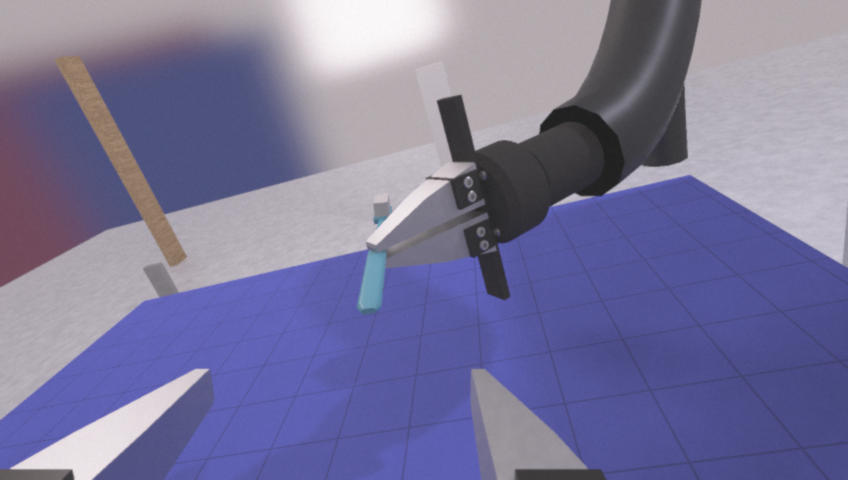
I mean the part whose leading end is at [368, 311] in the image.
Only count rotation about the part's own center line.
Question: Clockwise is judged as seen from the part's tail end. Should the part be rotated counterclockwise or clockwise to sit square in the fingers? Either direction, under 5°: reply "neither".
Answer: Clockwise
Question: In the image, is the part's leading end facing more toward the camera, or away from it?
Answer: Toward
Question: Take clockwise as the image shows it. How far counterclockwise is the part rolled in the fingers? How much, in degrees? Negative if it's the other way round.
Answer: -10
